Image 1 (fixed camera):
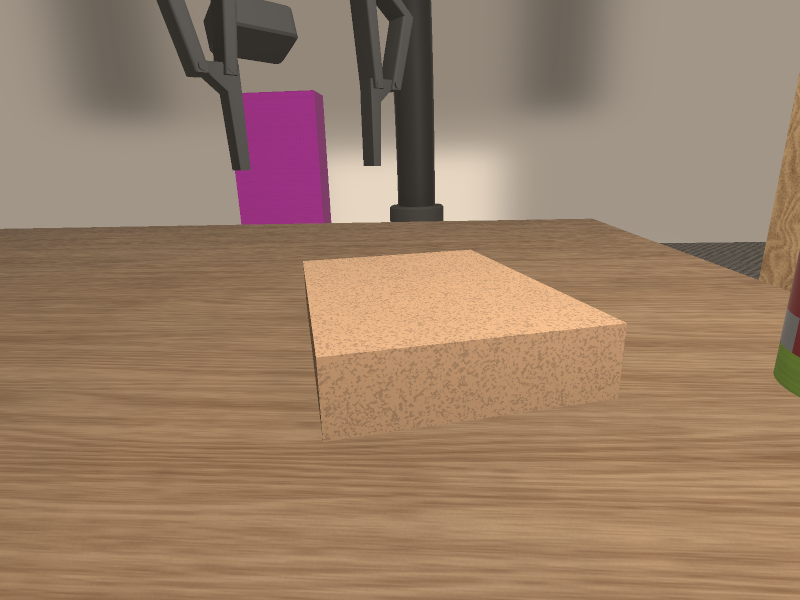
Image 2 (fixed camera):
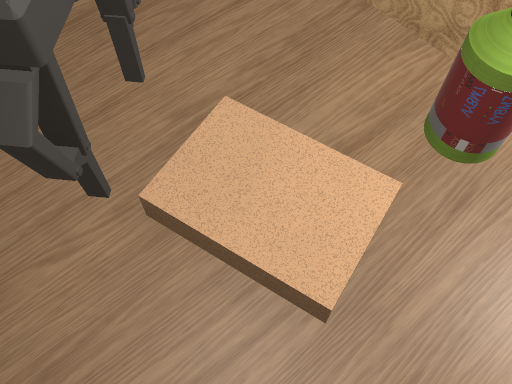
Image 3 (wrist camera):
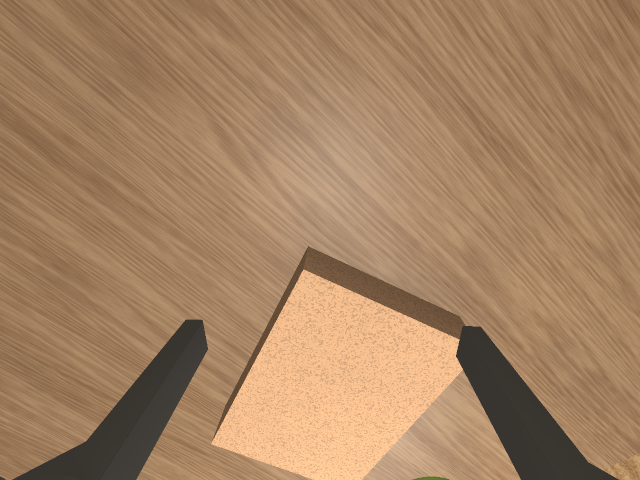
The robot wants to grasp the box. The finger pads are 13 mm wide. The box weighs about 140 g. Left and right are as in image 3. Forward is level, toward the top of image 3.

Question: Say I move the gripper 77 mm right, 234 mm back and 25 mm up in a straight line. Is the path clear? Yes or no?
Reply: Yes
